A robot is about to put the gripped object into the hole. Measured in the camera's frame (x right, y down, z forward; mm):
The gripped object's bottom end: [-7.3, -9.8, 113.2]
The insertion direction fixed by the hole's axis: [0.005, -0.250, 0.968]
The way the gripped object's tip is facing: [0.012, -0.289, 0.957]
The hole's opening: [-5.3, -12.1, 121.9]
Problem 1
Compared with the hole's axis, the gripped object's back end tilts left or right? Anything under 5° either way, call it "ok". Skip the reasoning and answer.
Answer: ok
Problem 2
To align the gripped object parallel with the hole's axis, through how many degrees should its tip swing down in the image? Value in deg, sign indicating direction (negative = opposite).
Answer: +2
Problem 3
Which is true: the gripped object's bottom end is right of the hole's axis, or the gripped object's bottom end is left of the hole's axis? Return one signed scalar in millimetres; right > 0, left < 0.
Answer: -2.0
